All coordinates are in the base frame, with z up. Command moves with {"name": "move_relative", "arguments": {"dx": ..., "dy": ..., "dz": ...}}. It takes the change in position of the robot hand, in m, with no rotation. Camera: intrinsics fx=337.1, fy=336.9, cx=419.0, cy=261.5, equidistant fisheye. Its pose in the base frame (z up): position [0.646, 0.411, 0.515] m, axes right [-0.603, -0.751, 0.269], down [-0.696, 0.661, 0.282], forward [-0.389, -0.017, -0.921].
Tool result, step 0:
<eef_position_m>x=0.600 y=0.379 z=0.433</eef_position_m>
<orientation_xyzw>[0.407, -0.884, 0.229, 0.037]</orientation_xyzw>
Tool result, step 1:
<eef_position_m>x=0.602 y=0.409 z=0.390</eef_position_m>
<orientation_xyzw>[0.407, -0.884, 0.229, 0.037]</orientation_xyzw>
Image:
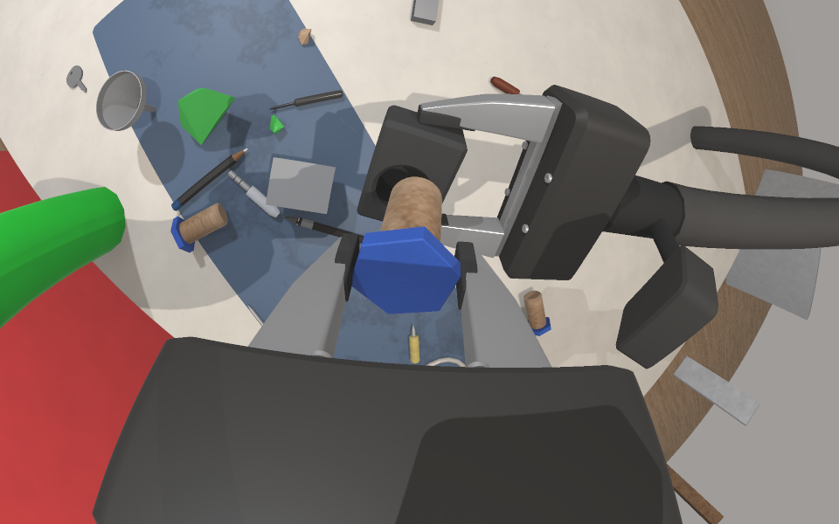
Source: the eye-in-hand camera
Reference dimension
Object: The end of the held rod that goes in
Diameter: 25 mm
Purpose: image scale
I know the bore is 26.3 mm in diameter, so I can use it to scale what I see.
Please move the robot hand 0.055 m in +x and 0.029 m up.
{"name": "move_relative", "arguments": {"dx": 0.055, "dy": 0.000, "dz": 0.029}}
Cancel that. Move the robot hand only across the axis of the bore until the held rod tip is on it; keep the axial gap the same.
{"name": "move_relative", "arguments": {"dx": 0.006, "dy": 0.004, "dz": -0.001}}
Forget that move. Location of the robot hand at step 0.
x=0.600 y=0.379 z=0.433
